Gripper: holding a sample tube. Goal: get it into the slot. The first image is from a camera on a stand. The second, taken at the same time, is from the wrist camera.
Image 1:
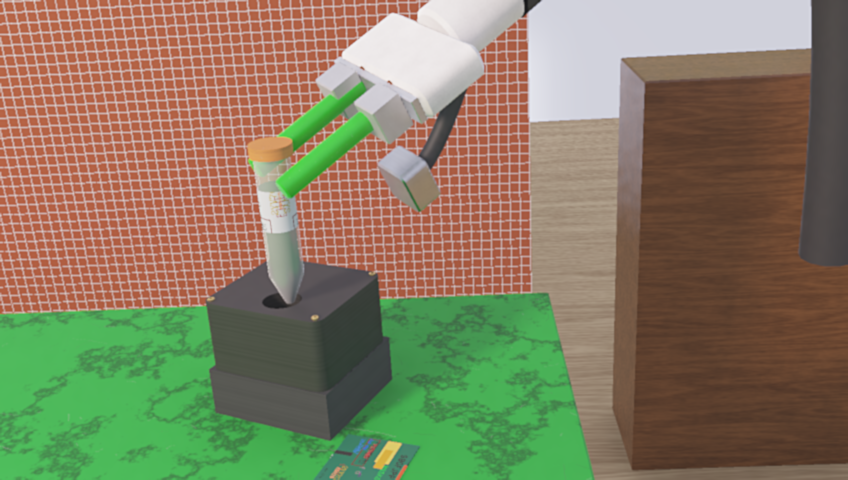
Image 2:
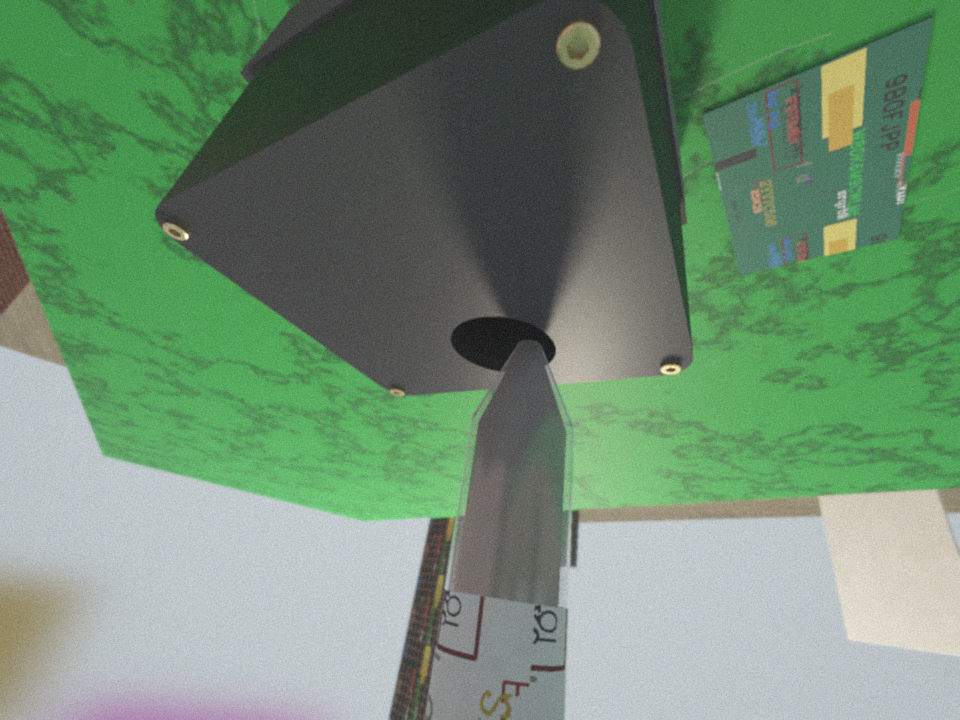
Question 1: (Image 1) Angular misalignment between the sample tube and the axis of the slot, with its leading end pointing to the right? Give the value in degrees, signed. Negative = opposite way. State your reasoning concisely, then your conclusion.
Leading end at x=290, y=301
50 mm back along its center line: x=281, y=236
If it were straight, that would be at x=282, y=235
The difference has a component of 0.8 px to the left
At about 1.48 px/mm, that's 0.8 / 1.48 = 0.5 mm
Its tail end leans asin(0.5 / 50) = 1° that way, so its leading end points to the right
=> 1

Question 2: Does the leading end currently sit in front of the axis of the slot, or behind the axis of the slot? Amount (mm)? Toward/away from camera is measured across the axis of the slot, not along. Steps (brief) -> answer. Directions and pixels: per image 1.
Image 1: leading end at x=290, y=301, slot at x=282, y=300
Image 2: leading end at x=529, y=345, slot at x=502, y=347
Let g be the gap along the axis, d the offset away from image 1's camera, and s the offset to the right in image 1
s ≈ 5.7 mm
In image 1 it looks -1.8 mm out along the axis: 0.91 g + 0.41 d = -1.8
In image 2 it looks 6.8 mm across the axis (right is positive): -0.92 d + 0.39 s = 6.8
Solving: g = 0.3 mm, d = -5.0 mm
=> 5.0 mm in front

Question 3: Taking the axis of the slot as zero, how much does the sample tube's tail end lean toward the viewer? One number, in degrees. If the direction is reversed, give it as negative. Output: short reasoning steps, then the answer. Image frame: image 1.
If it were straight, the sample tube would be seen about 66° from end-on
It's seen about 64° from end-on
Its tail end leans 66 - 64 = 2° toward the viewer, so its leading end points away from the viewer
=> 2

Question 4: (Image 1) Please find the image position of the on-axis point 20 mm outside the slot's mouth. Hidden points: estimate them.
x=278, y=274

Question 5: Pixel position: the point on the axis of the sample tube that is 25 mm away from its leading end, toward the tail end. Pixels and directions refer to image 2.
x=520, y=439

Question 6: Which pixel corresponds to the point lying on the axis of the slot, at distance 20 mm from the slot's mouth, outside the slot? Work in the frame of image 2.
x=491, y=417

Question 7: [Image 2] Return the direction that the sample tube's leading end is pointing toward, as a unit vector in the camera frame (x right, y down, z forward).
[0.13, -0.88, 0.46]

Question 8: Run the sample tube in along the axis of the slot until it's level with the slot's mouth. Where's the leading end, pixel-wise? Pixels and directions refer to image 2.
x=529, y=345

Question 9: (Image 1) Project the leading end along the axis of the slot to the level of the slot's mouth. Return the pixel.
x=290, y=302

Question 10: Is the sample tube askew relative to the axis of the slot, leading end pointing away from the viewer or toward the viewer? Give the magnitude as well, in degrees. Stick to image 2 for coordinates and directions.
1° toward
